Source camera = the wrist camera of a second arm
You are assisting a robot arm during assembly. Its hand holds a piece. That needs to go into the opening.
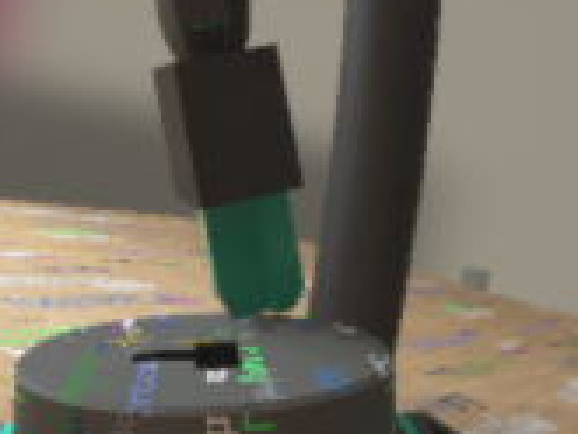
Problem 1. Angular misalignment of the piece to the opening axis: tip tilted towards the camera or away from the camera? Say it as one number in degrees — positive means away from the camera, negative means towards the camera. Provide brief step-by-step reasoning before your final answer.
If it were straight, the piece would be seen about 79° from end-on
It's seen about 75° from end-on
Its rear end leans 79 - 75 = 4° towards the camera, so its tip points away from the camera
Final answer: +4

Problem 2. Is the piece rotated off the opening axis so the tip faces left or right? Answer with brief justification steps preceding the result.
Tip at x=259, y=310
50 mm back along its center line: x=208, y=45
If it were straight, that would be at x=253, y=41
The difference has a component of 45.0 px left
At about 5.38 px/mm, that's 45.0 / 5.38 = 8.4 mm
Its rear end leans asin(8.4 / 50) = 10° that way, so its tip points right
Final answer: right

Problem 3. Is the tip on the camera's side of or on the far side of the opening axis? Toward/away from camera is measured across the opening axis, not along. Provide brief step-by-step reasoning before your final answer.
Tip at x=259, y=310, opening at x=186, y=354
Gap along the axis ≈ 1.1 mm
Pushed straight in, it lands at x=259, y=316
Its miss has a component of 36.6 px away from the camera
Scale that way ≈ 1.34 px/mm
Offset = 36.6 / 1.34 = 27.3 mm
Final answer: far side
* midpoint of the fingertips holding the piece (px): x=204, y=34
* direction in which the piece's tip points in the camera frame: [0.19, 0.98, 0.02]
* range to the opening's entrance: 14.1 cm
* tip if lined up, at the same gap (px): x=186, y=347
